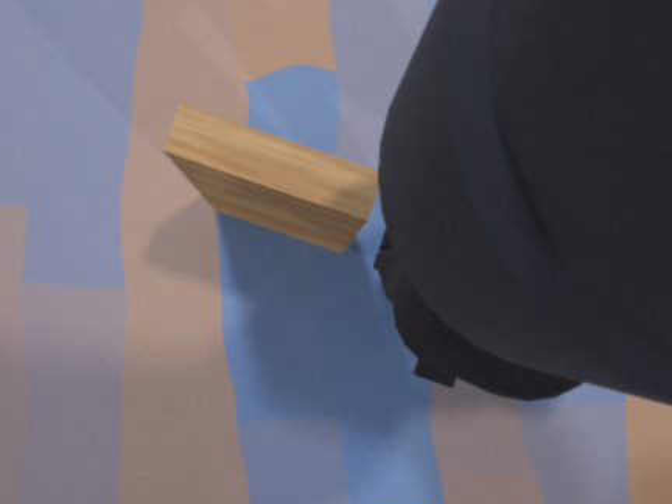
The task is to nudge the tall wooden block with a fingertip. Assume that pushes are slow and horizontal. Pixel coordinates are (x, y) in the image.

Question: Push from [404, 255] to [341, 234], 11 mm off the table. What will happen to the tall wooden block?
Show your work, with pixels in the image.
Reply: In the image, it goes mostly left.
The center of mass is at [279, 195]. Projected to the push's height, it's at [282, 212].
The push's line passes through the center of mass.
Pushing left, through the center of mass, slides it with almost no turn.
Answer: It slides along with almost no turn.
